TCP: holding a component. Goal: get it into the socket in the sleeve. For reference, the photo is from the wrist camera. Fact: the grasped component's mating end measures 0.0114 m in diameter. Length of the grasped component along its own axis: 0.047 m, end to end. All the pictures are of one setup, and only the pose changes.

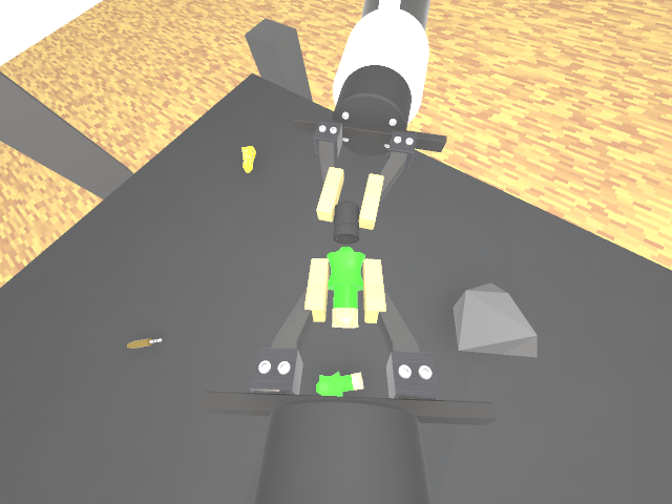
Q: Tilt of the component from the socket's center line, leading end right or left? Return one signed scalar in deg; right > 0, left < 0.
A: 0.0
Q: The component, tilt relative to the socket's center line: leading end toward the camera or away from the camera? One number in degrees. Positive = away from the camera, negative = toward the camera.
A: 0.0
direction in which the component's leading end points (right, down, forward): [0.03, -0.94, 0.35]

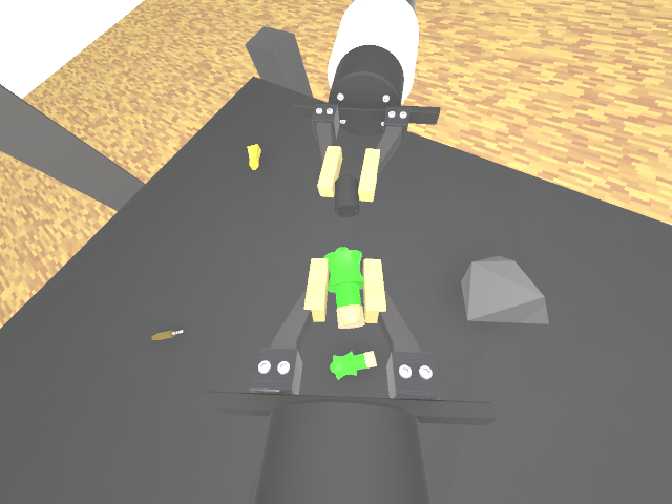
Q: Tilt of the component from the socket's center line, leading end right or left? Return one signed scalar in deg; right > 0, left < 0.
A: -5.3
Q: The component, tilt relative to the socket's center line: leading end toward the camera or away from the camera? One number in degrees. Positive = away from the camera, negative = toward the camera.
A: 5.3
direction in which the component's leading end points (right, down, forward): [-0.10, -0.89, 0.44]

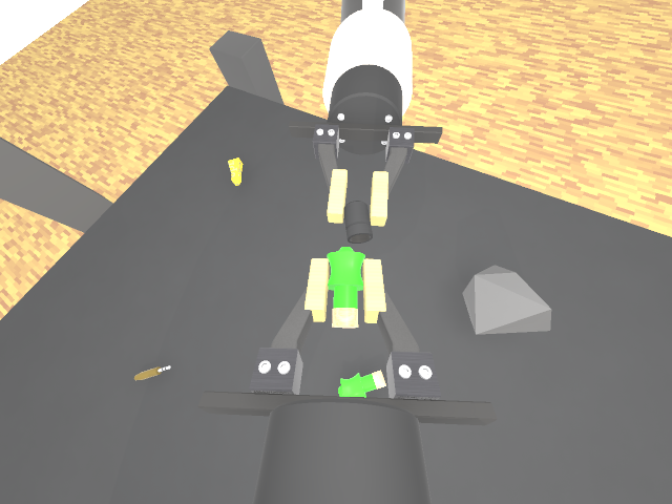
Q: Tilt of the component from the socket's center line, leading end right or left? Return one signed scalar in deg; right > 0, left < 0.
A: 7.5
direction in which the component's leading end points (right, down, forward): [0.03, -0.94, 0.35]

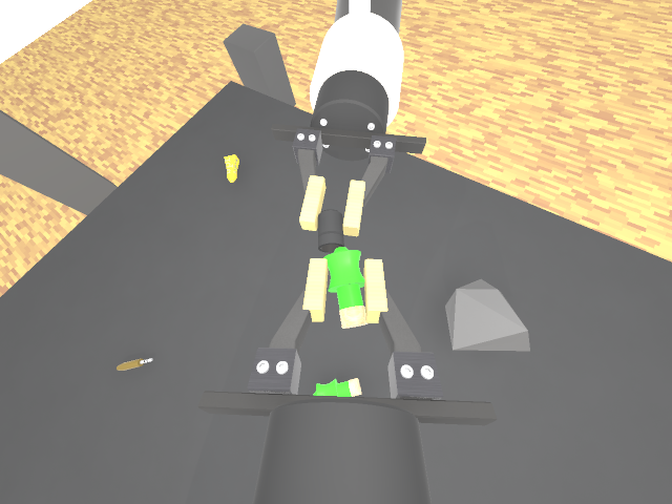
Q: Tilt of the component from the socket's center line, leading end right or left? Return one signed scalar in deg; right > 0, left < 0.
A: -7.2
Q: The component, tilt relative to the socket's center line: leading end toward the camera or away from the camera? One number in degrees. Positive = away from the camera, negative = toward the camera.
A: 0.2
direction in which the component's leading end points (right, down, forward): [-0.17, -0.92, 0.35]

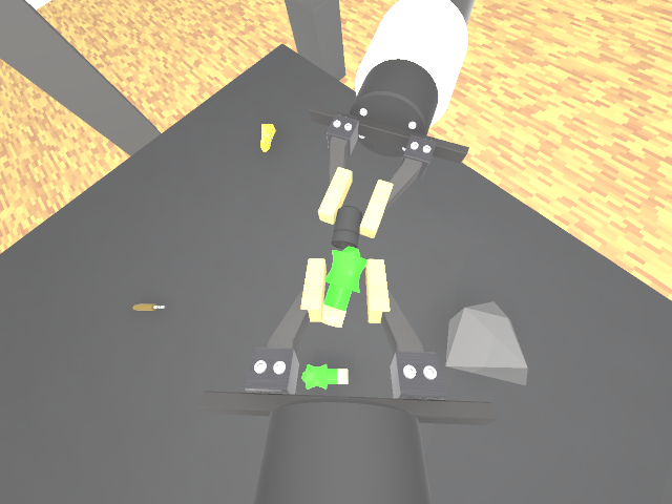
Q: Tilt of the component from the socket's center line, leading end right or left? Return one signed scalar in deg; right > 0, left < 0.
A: 8.0
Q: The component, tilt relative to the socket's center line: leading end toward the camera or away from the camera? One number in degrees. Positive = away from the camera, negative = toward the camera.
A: -7.7
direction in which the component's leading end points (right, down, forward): [0.30, -0.94, 0.14]

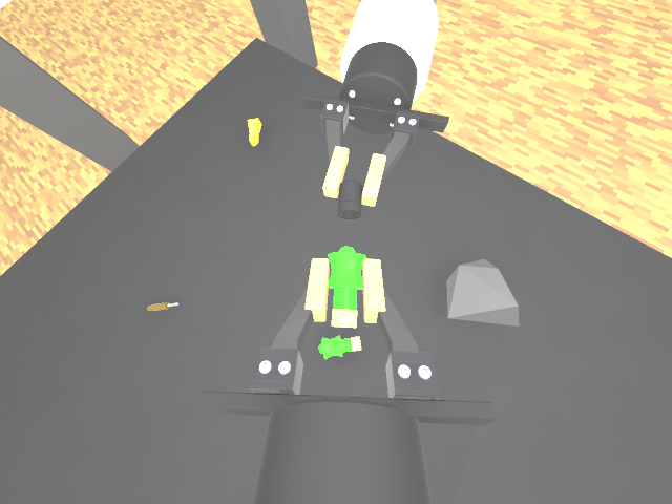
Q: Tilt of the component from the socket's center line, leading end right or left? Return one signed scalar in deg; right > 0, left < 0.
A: 0.0
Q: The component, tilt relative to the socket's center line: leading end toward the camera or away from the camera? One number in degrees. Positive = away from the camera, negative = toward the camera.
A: 0.0
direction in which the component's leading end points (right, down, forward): [0.05, -0.97, 0.25]

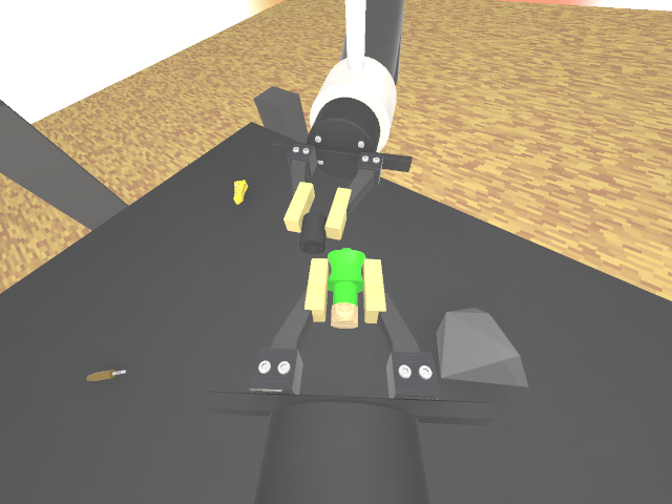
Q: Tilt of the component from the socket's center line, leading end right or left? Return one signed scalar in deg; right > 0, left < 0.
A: 1.1
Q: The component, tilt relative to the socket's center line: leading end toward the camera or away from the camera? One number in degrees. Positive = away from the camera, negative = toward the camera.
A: 1.2
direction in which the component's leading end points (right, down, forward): [0.05, -0.85, 0.53]

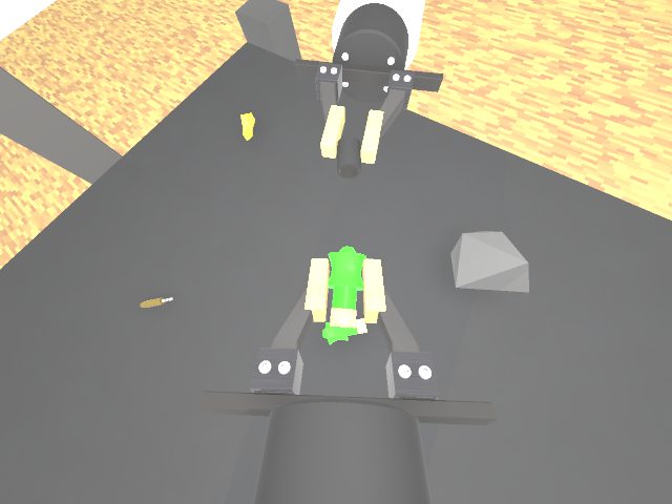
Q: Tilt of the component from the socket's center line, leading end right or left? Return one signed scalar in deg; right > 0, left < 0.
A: 4.6
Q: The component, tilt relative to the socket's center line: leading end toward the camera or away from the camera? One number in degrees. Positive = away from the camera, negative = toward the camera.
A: -1.1
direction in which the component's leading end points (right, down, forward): [0.08, -0.95, 0.29]
